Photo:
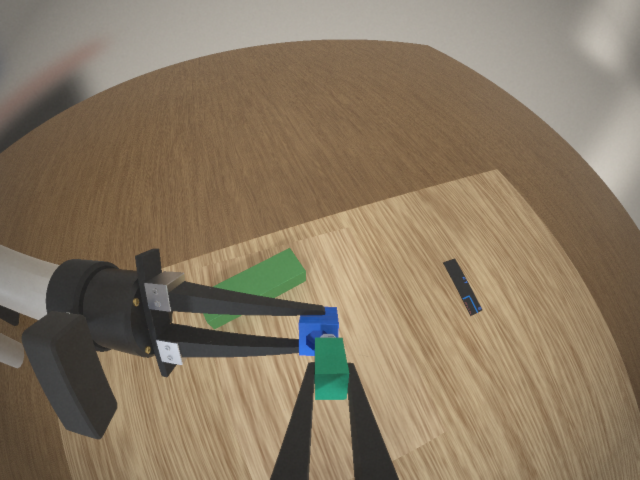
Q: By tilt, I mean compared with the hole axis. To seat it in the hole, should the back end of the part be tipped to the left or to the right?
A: left
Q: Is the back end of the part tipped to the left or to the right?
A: right
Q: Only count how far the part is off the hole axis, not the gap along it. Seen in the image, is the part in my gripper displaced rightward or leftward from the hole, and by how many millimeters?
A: Rightward, 5.0 mm
